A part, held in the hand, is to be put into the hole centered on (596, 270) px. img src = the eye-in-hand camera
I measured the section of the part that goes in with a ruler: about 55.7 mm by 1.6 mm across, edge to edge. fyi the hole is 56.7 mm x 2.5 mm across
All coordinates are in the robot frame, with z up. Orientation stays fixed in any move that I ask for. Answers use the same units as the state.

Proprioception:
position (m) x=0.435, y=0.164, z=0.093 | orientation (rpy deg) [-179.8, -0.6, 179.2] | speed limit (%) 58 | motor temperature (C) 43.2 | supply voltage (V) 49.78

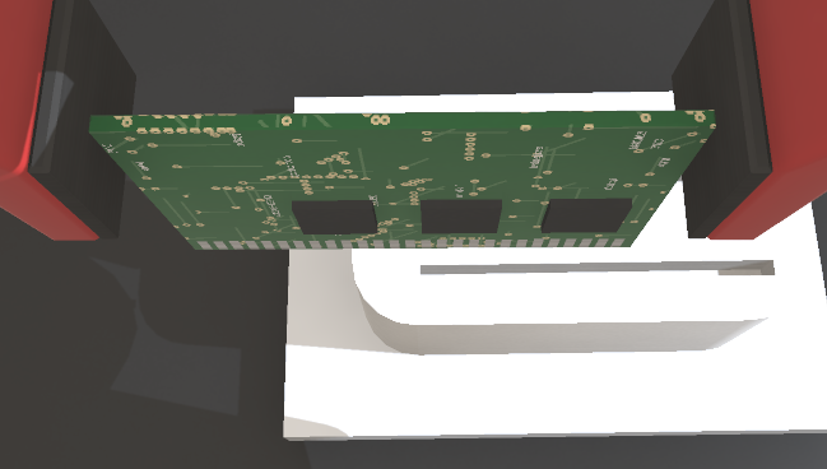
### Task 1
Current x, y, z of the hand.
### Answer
x=0.435, y=0.164, z=0.093

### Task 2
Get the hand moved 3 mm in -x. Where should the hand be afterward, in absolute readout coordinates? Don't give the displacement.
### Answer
x=0.432, y=0.164, z=0.093
